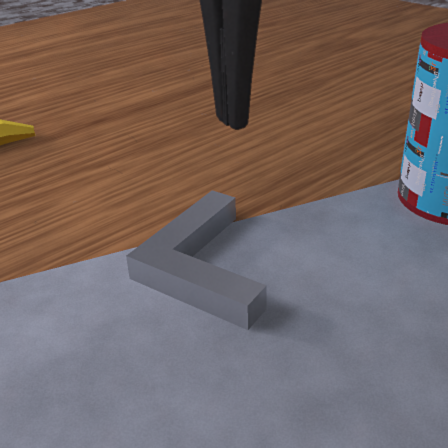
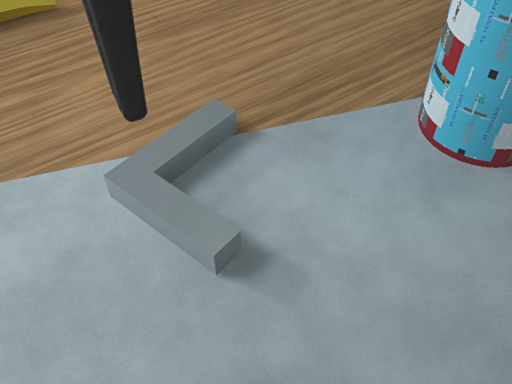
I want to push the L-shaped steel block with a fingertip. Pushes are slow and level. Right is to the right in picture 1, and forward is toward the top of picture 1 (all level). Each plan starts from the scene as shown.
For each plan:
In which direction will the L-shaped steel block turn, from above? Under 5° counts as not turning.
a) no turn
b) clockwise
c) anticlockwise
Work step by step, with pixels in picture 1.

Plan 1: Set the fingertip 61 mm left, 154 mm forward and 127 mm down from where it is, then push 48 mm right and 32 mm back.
Center of mass: (194, 256)
Path: (145, 207) to (214, 231)
Looking along the push, its line passes 32 mm left of the center of mass.
Pushing on the left turns it clockwise.
Answer: b

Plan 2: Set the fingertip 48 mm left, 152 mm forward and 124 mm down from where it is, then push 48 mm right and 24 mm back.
Center of mass: (194, 256)
Path: (163, 204) to (234, 221)
Looking along the push, its line passes 44 mm left of the center of mass.
Pushing on the left turns it clockwise.
Answer: b

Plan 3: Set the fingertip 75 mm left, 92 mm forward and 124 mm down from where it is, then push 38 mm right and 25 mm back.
Center of mass: (194, 256)
Path: (108, 258) to (169, 284)
Looking along the push, its line passes 27 mm right of the center of mass.
Pushing on the right turns it counterclockwise.
Answer: c
